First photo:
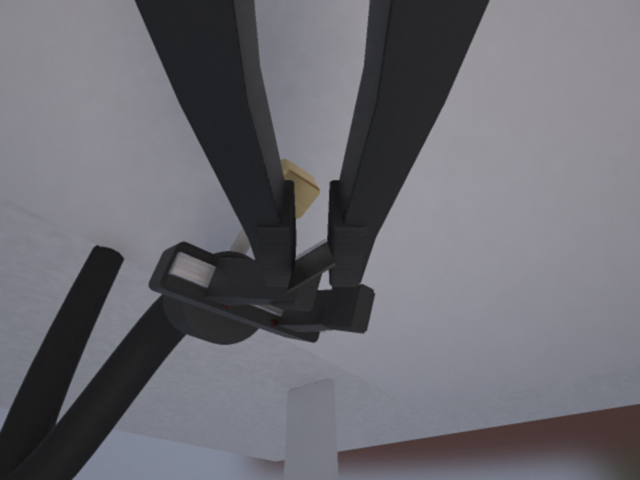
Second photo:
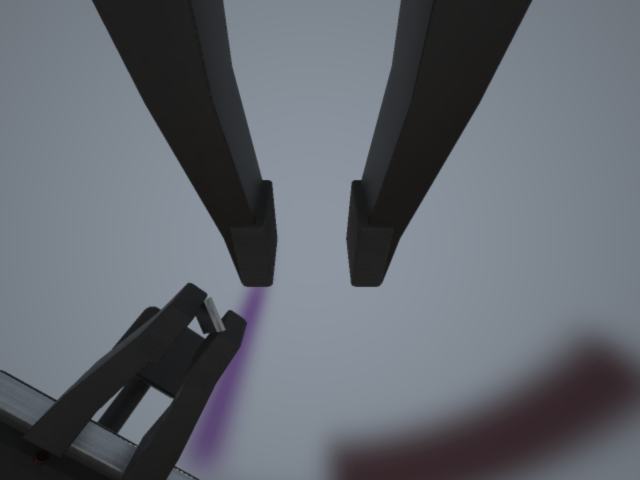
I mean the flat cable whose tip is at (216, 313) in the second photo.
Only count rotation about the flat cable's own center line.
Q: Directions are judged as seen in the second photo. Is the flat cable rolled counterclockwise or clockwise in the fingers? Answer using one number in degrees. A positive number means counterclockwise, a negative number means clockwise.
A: -31

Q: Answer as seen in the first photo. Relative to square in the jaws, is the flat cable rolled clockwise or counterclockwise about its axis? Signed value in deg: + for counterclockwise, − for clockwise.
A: 31

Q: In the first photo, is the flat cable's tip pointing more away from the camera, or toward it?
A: away

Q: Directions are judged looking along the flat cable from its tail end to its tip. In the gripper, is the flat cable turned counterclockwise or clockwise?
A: counterclockwise

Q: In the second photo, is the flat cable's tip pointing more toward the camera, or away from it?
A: toward
